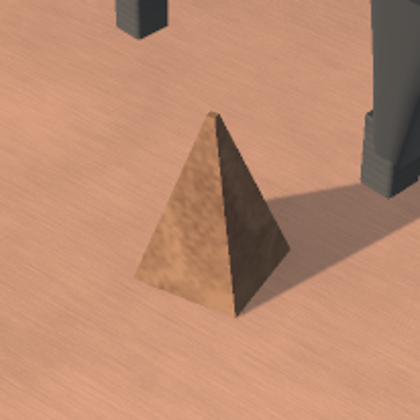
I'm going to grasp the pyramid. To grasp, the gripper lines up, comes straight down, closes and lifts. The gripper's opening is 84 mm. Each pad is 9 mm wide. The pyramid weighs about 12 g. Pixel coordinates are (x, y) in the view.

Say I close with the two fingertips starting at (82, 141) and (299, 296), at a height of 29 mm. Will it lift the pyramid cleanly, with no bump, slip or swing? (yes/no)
no
